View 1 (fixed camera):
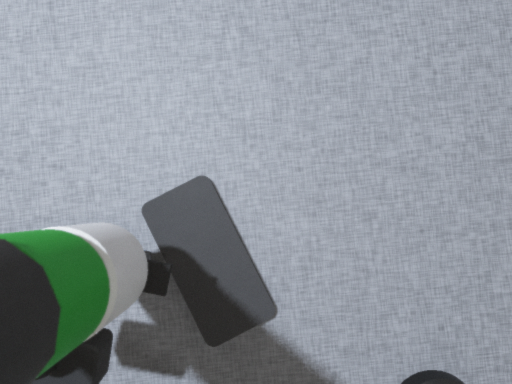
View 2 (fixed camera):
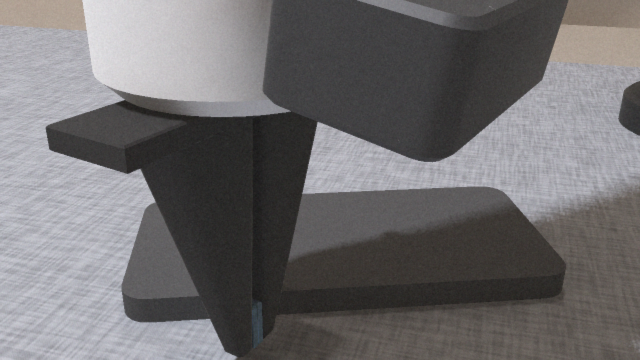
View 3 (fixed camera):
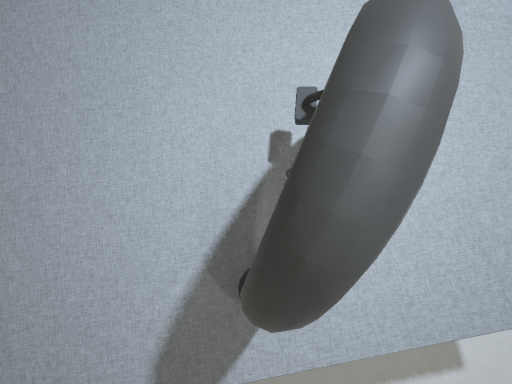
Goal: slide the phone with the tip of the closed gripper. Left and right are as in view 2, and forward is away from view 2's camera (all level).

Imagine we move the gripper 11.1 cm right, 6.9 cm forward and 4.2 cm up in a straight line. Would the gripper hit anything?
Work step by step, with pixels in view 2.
Path of the gripper's tip: (249, 341) to (552, 139)
Height above the table: 0.4 cm to 4.6 cm
Nothing is in the way.
Answer: No.
